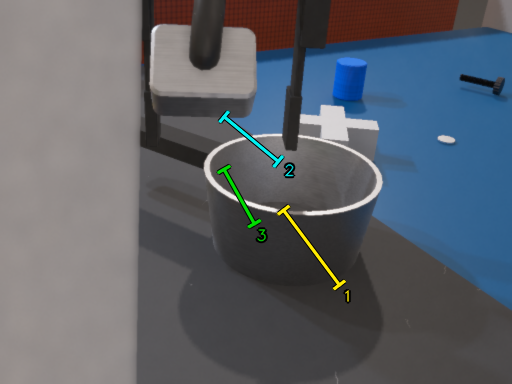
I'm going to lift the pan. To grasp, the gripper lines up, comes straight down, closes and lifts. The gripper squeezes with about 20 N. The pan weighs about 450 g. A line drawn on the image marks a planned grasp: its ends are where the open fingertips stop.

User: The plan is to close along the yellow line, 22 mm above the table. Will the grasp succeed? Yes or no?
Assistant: Yes
